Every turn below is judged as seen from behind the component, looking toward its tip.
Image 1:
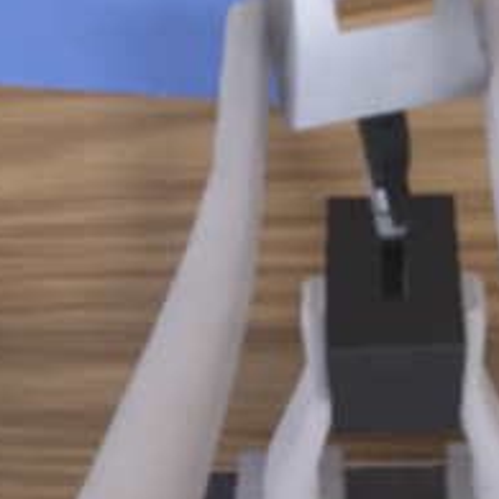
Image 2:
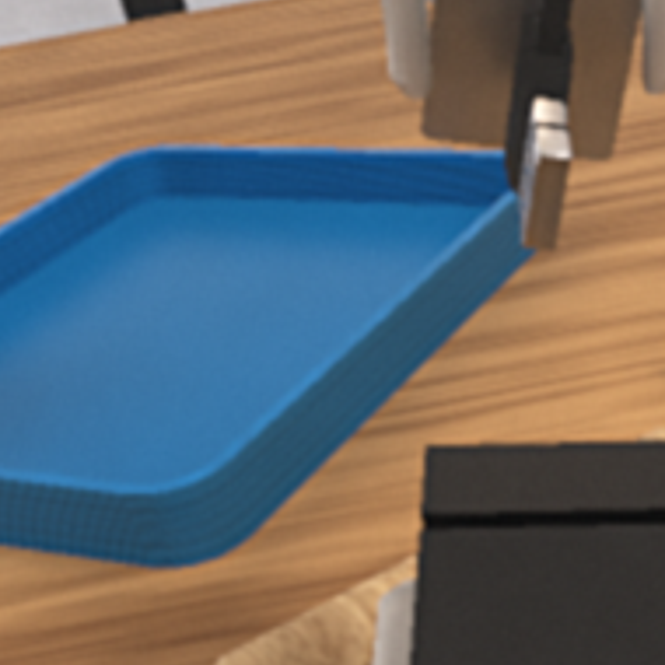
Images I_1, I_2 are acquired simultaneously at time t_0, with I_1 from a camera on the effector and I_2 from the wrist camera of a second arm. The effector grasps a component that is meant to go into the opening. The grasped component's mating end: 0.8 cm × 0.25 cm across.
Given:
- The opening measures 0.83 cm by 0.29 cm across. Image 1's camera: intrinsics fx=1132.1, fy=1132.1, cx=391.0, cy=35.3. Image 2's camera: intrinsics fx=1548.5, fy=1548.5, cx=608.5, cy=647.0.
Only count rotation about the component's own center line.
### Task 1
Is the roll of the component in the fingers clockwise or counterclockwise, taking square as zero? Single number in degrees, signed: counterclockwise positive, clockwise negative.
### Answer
10

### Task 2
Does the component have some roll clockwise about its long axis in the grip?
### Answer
No
